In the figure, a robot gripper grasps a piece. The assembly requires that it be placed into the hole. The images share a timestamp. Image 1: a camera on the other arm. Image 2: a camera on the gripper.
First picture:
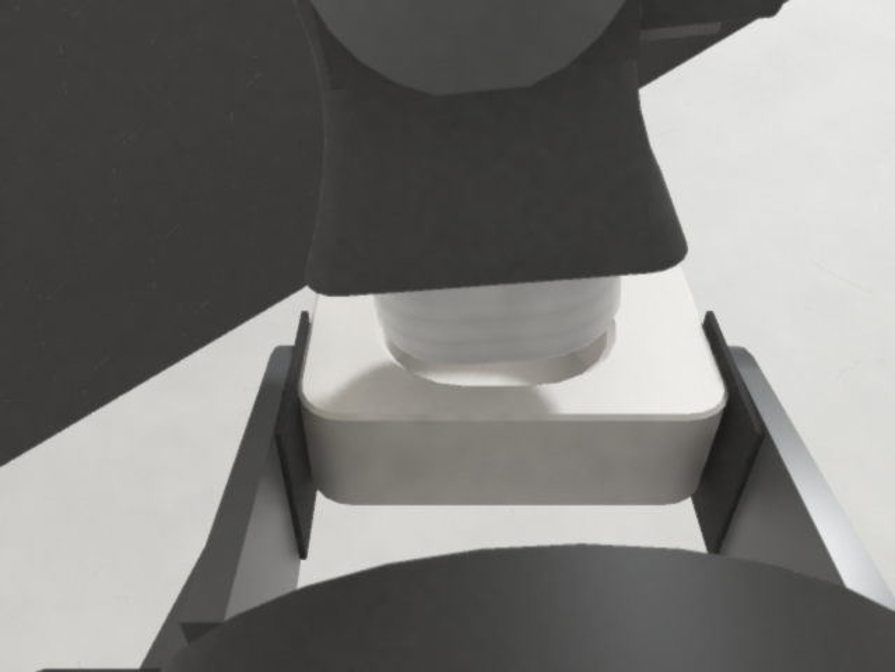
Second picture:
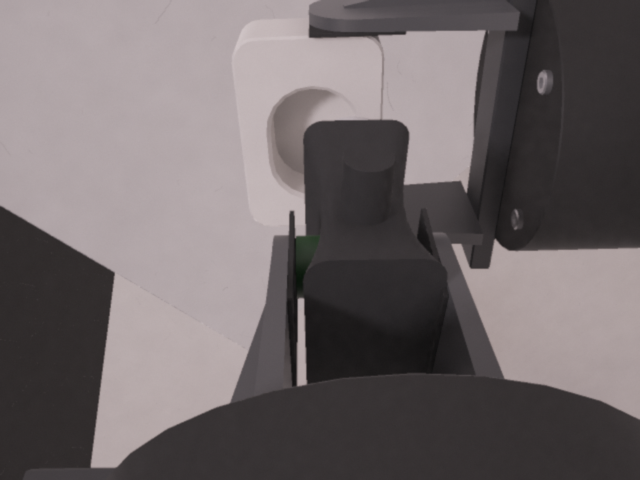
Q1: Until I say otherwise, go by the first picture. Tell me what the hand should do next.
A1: Tilt the piece's tail end 7° right, pivoting on its tip. Move the piece 8.3 mm away from the camera. Then guide it straight in.
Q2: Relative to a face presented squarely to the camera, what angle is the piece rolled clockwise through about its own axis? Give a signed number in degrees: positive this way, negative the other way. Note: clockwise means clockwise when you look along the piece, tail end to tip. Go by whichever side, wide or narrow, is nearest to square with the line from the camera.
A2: 2
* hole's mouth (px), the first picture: (494, 321)
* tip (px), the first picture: (497, 305)
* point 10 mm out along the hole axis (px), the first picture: (498, 256)
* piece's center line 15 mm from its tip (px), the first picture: (487, 188)
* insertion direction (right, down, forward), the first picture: [0.00, 0.76, 0.65]
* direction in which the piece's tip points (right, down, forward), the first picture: [0.12, 0.75, 0.66]
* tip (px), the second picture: (350, 165)
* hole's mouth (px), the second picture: (314, 146)
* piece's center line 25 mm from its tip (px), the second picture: (358, 236)
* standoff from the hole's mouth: 9.3 mm
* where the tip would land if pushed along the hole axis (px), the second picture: (348, 147)
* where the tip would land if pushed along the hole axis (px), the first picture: (494, 366)
